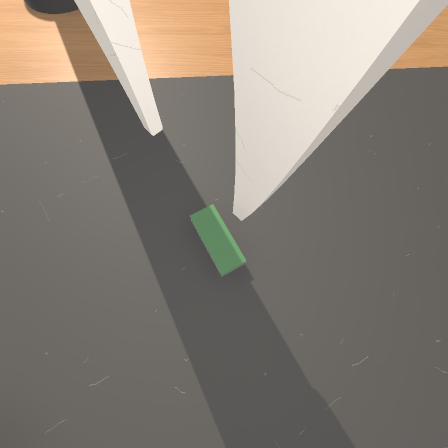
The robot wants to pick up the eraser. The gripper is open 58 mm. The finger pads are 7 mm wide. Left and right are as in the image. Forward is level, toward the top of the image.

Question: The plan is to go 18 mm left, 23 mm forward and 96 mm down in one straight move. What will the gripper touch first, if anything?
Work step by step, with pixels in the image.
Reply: Path of the gripper's tip: [195, 168] to [186, 206]
Height above the table: 80 mm to -16 mm
After 73 mm, a finger hits the eraser at [220, 226].
Answer: The eraser
